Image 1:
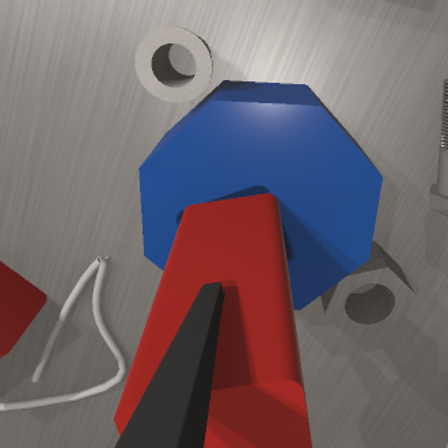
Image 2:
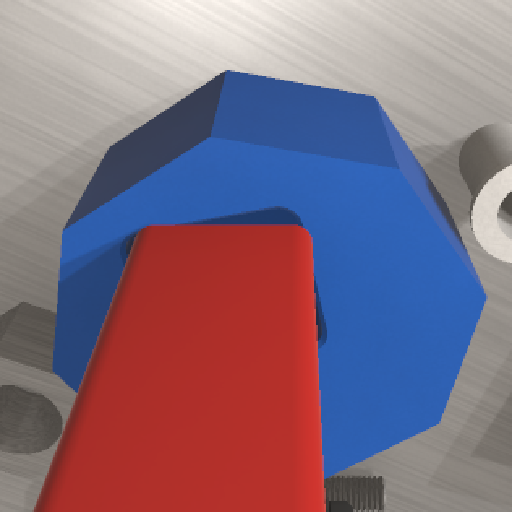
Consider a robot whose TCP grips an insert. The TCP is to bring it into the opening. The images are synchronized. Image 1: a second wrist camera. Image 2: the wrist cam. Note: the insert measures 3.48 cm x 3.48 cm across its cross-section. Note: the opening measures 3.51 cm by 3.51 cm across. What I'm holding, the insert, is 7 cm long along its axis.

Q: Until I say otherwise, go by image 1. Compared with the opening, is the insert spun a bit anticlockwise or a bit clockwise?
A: clockwise

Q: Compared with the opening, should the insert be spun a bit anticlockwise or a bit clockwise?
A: anticlockwise
